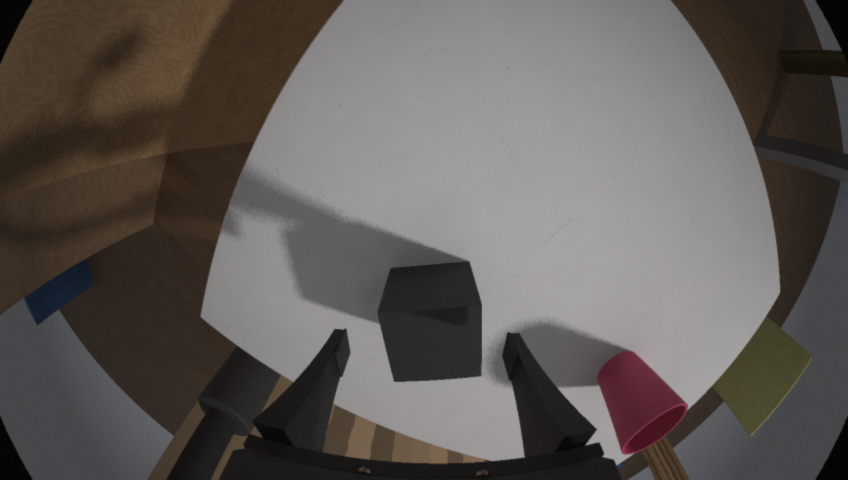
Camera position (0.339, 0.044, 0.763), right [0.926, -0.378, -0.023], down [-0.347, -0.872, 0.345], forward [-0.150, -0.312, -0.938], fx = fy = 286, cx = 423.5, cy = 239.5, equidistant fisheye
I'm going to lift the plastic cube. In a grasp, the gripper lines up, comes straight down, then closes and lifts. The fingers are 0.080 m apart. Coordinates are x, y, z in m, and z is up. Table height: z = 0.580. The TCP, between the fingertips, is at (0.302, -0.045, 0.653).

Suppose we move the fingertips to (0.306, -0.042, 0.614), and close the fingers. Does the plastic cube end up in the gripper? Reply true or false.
true

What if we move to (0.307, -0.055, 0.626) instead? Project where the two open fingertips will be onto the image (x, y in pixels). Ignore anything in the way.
(374, 321) and (506, 322)

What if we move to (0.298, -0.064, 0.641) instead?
(364, 351) and (501, 354)

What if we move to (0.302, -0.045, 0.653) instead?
(348, 339) and (504, 343)

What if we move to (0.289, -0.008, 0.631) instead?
(307, 268) and (454, 273)

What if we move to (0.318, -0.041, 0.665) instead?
(367, 342) and (539, 342)

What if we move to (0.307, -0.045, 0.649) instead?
(360, 333) and (512, 335)
